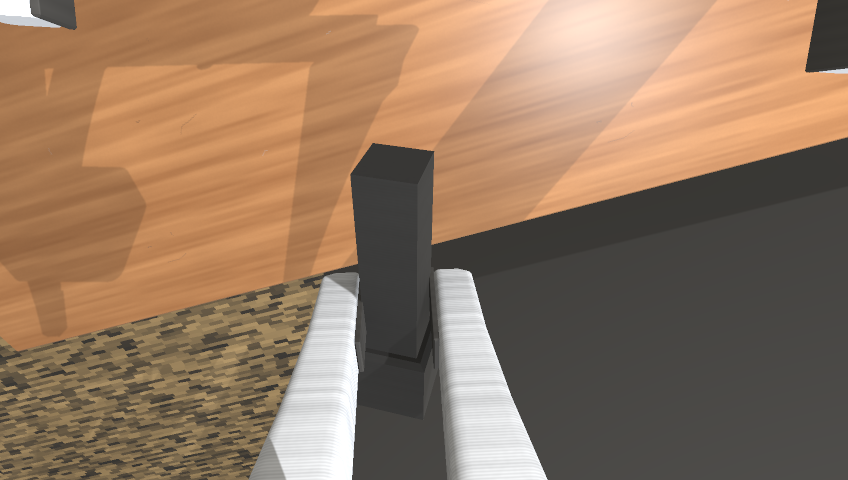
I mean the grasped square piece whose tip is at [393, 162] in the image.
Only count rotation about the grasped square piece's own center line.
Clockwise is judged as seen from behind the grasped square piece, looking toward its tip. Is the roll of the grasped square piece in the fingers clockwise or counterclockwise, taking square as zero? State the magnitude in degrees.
17 deg counterclockwise
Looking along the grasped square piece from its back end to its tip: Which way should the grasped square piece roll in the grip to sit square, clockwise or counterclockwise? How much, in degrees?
17 deg clockwise
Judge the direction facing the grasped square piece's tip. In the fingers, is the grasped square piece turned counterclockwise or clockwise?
Clockwise
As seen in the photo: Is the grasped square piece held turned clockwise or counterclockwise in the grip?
Clockwise
